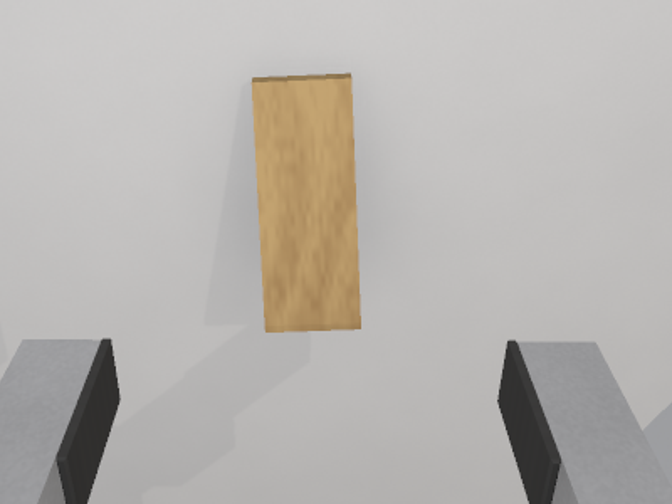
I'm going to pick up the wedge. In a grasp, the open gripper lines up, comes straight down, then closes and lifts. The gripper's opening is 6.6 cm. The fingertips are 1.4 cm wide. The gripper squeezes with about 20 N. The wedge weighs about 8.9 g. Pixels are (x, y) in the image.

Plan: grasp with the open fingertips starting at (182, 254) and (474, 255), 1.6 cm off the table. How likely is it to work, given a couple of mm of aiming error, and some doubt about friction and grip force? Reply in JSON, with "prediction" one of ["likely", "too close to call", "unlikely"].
{"prediction": "too close to call"}
